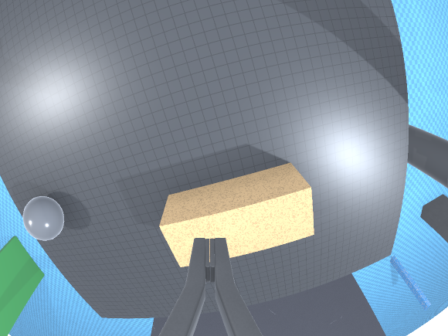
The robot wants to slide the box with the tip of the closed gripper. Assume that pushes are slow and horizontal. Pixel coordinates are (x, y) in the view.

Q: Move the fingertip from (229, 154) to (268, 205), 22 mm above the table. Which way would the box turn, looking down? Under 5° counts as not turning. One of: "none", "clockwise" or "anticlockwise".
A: clockwise
